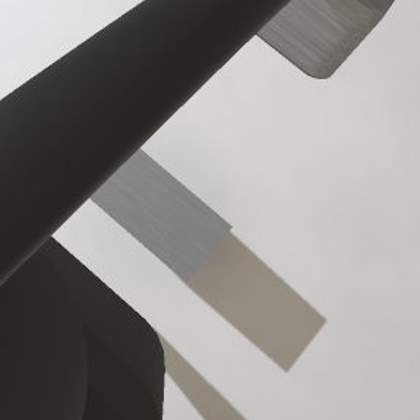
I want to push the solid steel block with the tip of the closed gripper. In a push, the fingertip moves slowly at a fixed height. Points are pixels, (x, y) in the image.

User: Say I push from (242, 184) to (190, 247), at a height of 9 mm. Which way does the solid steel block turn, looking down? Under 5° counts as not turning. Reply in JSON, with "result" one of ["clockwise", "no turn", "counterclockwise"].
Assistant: {"result": "clockwise"}

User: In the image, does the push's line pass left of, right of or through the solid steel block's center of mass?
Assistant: Right of it

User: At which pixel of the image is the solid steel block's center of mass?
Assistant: (157, 208)

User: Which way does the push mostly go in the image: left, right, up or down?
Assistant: down
